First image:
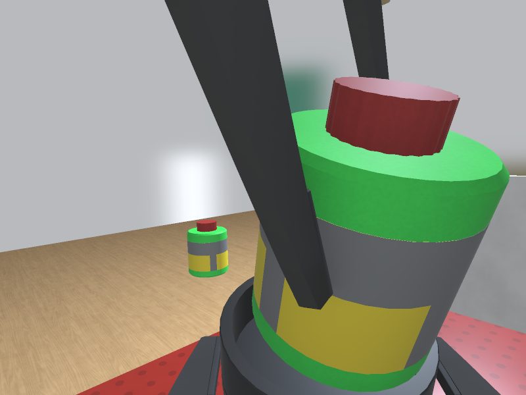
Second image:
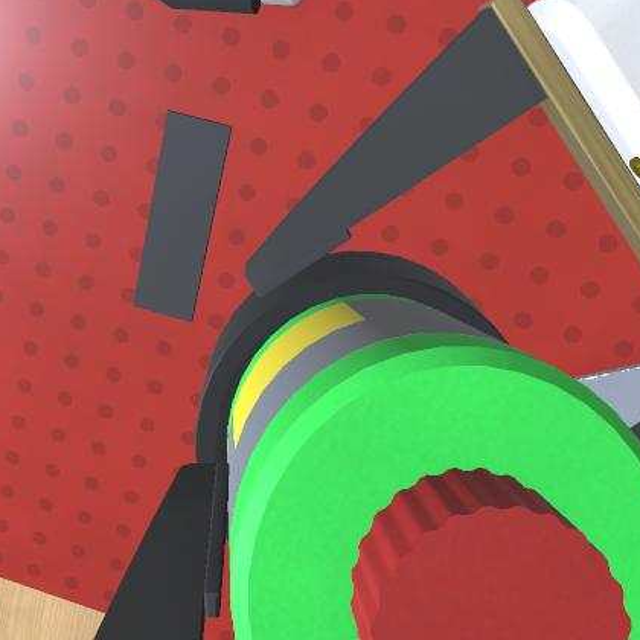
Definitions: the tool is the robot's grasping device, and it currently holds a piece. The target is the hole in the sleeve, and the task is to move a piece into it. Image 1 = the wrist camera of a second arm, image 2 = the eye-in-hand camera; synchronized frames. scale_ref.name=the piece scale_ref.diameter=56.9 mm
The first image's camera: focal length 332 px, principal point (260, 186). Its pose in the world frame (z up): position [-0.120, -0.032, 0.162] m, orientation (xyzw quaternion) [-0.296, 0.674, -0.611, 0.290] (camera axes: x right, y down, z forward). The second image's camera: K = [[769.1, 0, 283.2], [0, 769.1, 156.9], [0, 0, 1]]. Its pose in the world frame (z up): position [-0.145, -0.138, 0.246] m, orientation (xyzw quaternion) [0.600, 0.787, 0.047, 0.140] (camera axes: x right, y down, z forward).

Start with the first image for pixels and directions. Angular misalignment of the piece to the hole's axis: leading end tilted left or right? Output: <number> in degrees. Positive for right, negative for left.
-7

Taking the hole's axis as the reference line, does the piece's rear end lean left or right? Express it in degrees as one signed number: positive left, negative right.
-7

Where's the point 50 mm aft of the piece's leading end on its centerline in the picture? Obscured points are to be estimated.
(370, 175)

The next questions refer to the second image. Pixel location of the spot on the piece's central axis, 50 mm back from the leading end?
(440, 546)

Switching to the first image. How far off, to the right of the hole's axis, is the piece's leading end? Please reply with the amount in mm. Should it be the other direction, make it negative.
4

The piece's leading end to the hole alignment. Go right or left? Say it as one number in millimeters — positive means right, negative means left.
-4

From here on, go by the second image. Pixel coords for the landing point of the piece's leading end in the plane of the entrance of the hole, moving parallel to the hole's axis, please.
(366, 426)

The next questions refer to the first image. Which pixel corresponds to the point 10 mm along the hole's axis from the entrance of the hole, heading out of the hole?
(325, 293)

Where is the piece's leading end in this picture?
(335, 310)

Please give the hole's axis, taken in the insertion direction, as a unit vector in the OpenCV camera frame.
[0.00, 0.95, 0.31]

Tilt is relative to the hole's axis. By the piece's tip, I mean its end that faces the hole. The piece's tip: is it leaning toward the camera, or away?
away

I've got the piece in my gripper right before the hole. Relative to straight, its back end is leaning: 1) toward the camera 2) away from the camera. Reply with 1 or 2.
1

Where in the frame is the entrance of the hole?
(323, 318)

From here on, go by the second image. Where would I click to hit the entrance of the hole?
(368, 445)

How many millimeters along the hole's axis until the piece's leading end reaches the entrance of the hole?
5 mm

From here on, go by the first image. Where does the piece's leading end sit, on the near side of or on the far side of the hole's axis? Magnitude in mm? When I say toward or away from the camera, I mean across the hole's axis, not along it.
near side, 1 mm

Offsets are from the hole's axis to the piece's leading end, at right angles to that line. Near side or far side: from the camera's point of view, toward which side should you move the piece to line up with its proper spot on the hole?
Far side

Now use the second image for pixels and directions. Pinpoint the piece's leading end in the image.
(369, 436)

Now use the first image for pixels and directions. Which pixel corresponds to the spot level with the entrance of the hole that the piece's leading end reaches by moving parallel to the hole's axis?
(335, 322)

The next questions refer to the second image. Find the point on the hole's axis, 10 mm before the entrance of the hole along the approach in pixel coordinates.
(374, 469)

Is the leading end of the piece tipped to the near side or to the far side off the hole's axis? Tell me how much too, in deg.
far side, 7°

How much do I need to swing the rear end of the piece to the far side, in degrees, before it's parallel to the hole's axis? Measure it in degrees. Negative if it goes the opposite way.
7
